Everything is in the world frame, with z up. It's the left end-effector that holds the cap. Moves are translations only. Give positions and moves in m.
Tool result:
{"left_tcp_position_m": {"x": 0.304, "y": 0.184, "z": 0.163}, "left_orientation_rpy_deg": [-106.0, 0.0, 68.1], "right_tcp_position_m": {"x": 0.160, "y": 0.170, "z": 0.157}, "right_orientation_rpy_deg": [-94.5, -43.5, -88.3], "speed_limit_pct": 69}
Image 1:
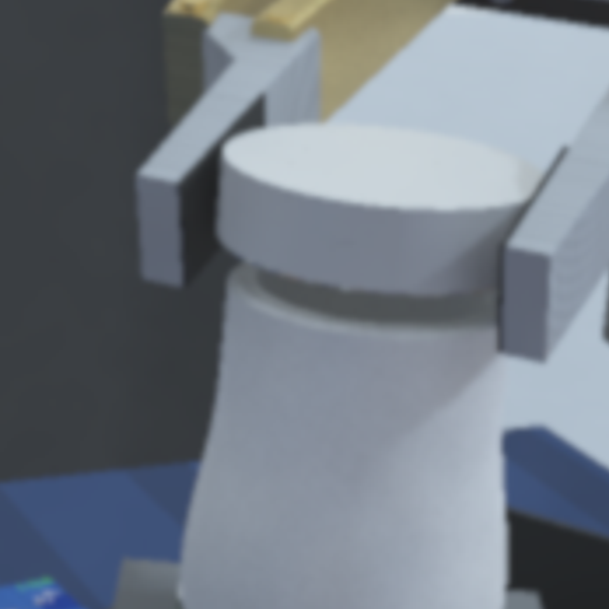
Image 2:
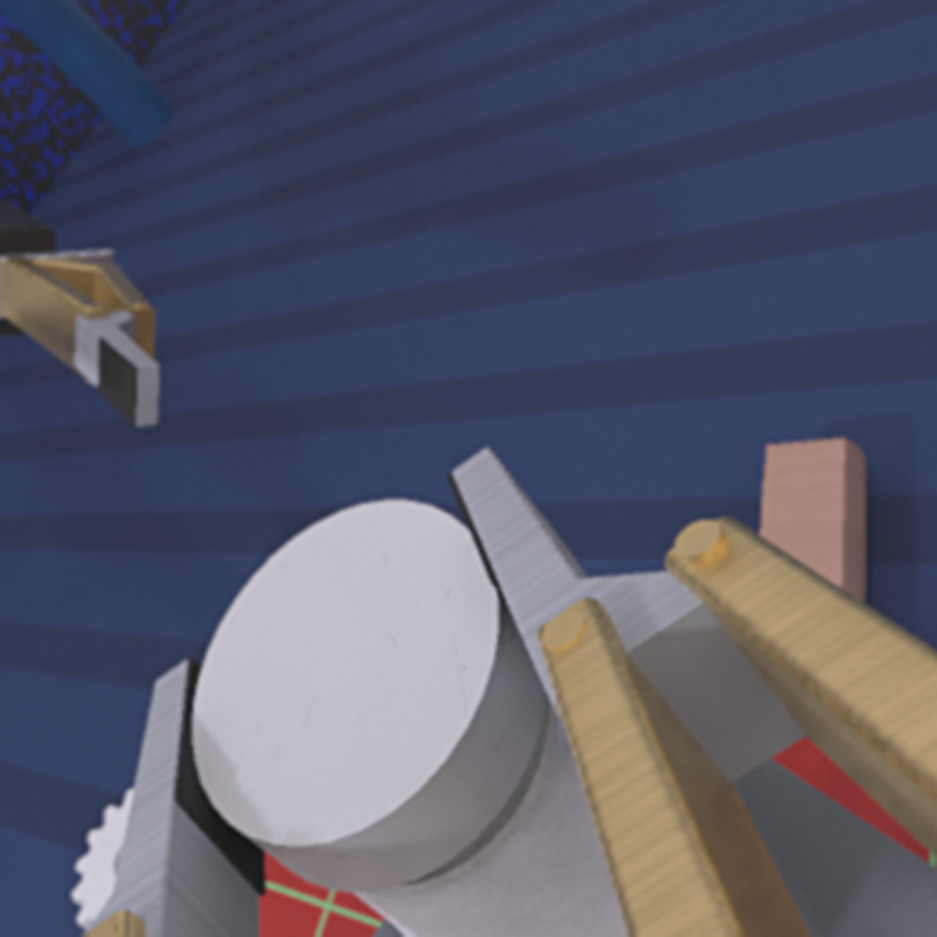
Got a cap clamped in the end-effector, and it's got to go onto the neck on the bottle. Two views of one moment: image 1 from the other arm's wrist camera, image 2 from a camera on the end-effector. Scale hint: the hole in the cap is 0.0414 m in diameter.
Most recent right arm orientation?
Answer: [-94.5, -43.5, -88.3]
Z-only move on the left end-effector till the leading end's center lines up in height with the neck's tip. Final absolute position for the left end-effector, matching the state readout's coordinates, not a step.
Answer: {"x": 0.304, "y": 0.184, "z": 0.157}
